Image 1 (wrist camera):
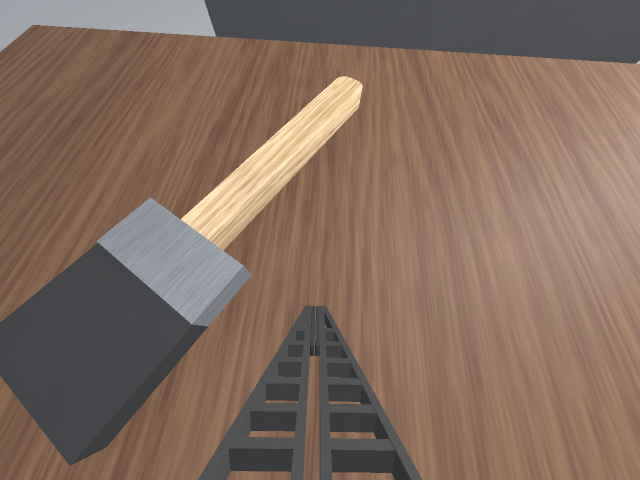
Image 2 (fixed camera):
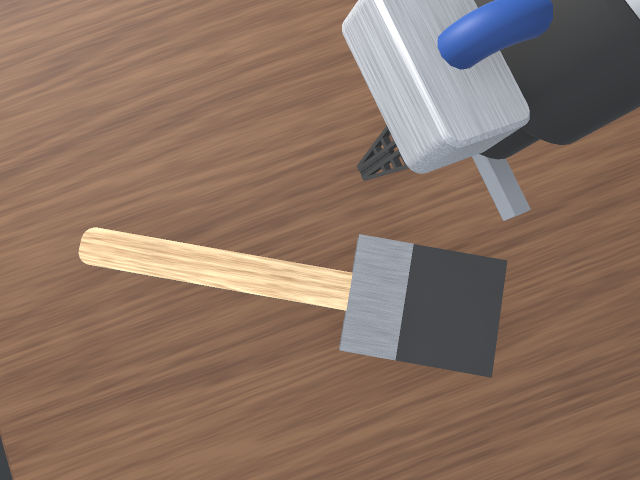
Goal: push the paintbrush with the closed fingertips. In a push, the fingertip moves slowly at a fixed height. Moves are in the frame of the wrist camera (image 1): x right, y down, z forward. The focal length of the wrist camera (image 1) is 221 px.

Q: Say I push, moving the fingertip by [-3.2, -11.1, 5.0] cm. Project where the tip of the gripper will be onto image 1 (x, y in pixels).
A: [265, 106]

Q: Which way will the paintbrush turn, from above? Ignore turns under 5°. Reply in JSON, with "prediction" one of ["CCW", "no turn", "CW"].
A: {"prediction": "CCW"}
